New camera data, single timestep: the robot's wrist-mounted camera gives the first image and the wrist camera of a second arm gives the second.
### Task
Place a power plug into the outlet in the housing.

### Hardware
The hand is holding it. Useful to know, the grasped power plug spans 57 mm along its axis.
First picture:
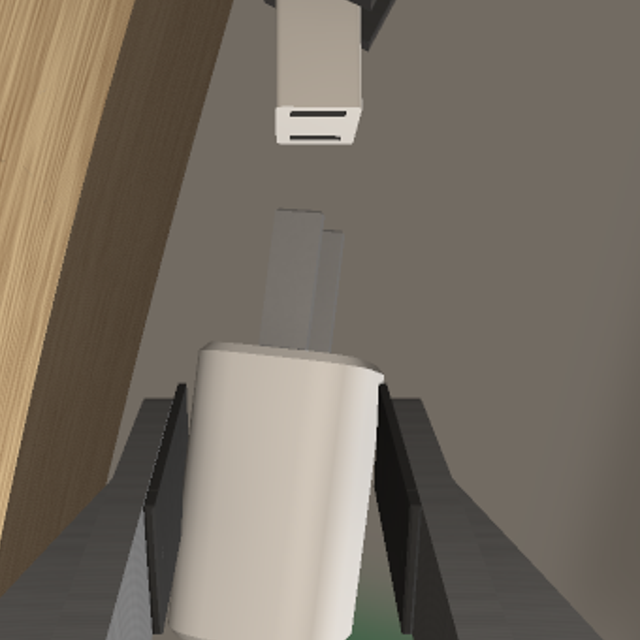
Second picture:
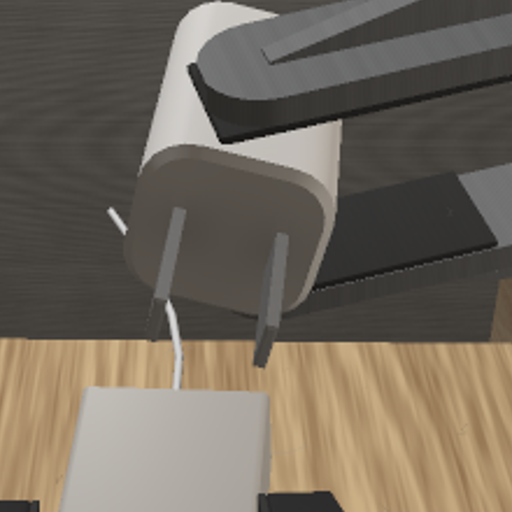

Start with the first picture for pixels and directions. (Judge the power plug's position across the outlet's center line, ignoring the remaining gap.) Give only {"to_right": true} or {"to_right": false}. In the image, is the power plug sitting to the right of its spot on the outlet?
{"to_right": false}
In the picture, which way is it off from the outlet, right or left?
left
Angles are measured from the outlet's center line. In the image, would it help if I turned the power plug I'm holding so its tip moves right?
No
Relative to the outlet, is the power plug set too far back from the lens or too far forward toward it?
Too far forward toward the lens, 2.0 mm.
